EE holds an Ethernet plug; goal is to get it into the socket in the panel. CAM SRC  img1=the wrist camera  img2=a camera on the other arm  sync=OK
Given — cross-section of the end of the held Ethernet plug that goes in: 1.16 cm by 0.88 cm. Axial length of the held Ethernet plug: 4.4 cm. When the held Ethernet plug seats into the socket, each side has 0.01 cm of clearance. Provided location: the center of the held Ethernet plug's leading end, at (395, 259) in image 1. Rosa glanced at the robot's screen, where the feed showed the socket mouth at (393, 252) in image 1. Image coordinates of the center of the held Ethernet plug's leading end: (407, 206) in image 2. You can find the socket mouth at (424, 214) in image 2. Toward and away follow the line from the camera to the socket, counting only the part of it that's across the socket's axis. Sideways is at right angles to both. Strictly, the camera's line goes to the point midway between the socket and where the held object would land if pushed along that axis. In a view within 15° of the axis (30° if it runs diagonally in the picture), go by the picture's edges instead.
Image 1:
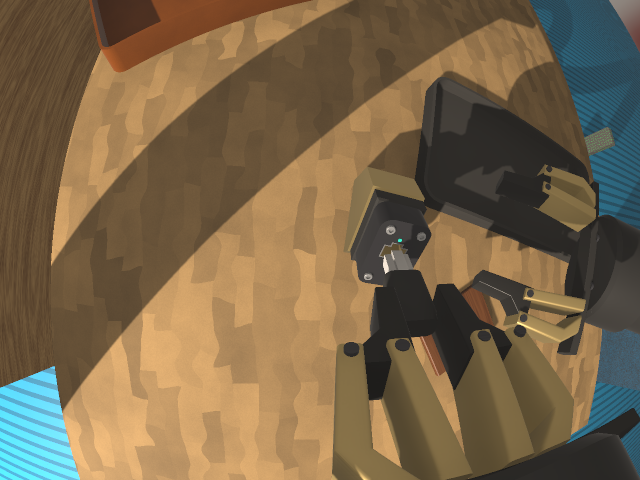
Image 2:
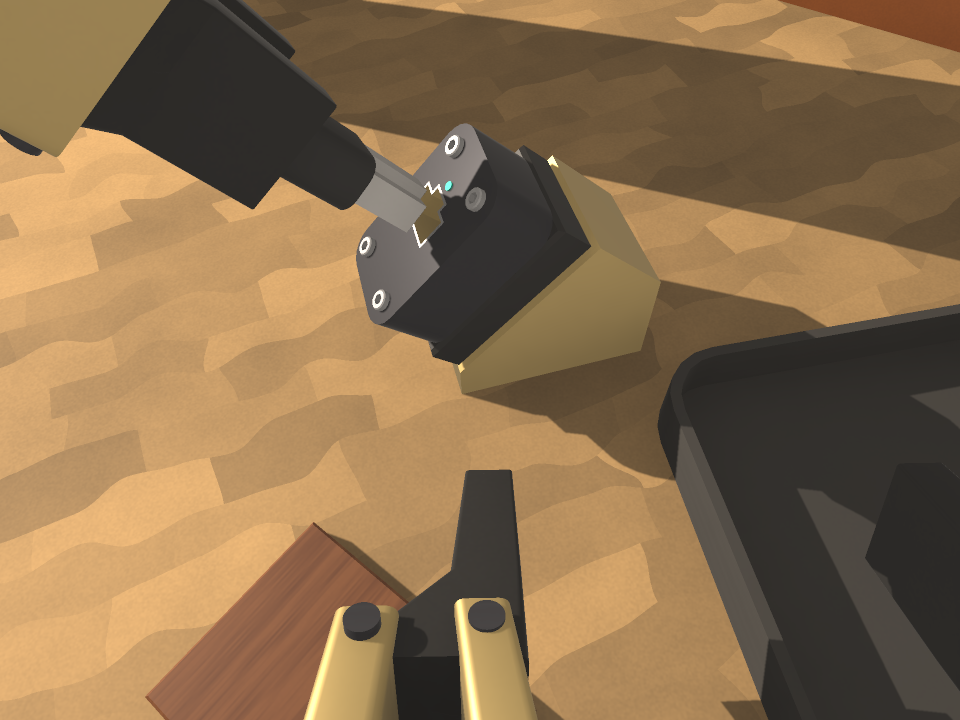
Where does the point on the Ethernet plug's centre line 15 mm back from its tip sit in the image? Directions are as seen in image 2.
(349, 171)
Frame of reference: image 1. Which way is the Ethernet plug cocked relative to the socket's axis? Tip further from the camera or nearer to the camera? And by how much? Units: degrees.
4° further
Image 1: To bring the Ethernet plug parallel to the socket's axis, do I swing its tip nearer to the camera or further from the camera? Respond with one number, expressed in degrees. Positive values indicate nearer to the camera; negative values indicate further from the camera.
+4
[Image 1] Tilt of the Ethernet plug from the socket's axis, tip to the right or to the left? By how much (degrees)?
2° left
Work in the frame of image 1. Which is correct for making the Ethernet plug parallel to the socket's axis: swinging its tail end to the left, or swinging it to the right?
Left
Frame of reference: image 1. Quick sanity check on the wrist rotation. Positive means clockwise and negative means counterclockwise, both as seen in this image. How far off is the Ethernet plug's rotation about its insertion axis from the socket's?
-14°
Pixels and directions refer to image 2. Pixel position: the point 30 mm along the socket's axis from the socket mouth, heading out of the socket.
(298, 153)
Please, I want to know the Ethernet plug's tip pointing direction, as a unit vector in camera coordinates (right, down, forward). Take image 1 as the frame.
[-0.02, -0.55, 0.83]
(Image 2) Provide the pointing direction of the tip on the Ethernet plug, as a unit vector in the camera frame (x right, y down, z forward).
[0.66, 0.28, 0.70]
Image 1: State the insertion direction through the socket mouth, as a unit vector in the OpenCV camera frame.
[-0.01, -0.62, 0.78]
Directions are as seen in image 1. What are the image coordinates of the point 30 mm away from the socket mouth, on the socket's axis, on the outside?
(405, 298)
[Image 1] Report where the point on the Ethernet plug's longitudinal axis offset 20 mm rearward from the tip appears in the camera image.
(404, 286)
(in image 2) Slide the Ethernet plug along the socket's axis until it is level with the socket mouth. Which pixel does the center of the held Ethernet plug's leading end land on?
(424, 214)
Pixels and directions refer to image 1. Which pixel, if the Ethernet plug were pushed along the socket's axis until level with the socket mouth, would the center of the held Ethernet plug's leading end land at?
(393, 252)
